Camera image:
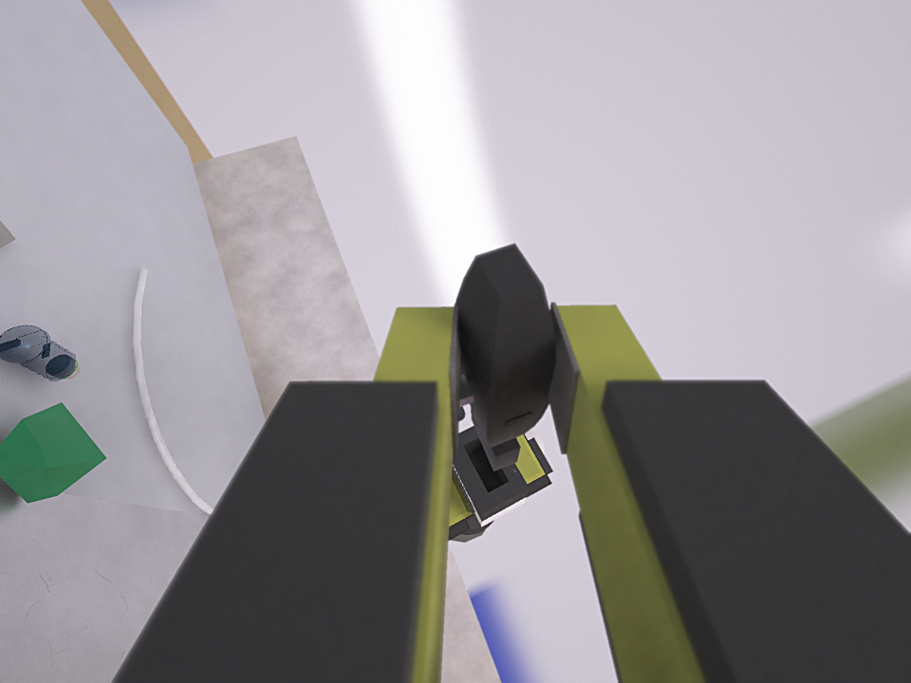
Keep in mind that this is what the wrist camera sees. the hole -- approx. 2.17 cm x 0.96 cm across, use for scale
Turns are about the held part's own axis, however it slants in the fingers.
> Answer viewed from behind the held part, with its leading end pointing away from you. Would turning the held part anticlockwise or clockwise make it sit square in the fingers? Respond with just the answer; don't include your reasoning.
clockwise

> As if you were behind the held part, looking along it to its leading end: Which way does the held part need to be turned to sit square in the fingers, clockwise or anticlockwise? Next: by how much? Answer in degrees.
clockwise, 22°

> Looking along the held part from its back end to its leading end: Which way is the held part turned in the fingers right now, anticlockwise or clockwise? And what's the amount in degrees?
anticlockwise, 22°

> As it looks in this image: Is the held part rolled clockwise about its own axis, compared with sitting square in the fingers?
no
